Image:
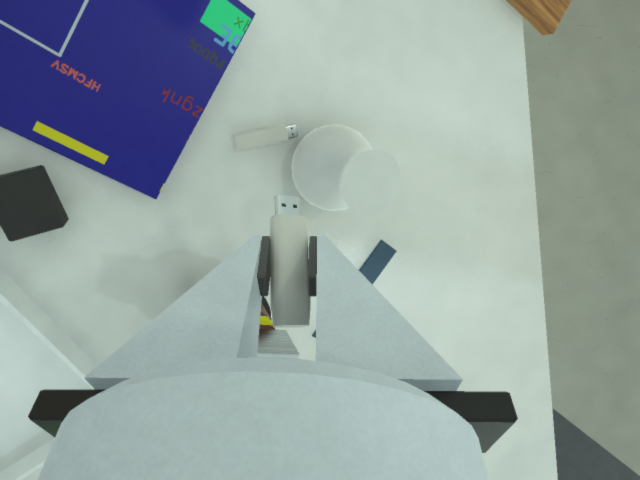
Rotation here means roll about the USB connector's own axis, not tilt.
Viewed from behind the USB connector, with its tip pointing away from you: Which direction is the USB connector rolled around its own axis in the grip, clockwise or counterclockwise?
Clockwise
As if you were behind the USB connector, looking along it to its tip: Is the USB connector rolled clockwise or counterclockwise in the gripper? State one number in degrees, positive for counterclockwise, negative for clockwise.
-23
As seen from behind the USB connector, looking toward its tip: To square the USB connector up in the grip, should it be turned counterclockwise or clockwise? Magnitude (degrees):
23° counterclockwise
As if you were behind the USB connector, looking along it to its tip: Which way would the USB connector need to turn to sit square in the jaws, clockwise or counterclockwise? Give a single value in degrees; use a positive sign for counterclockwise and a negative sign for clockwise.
23
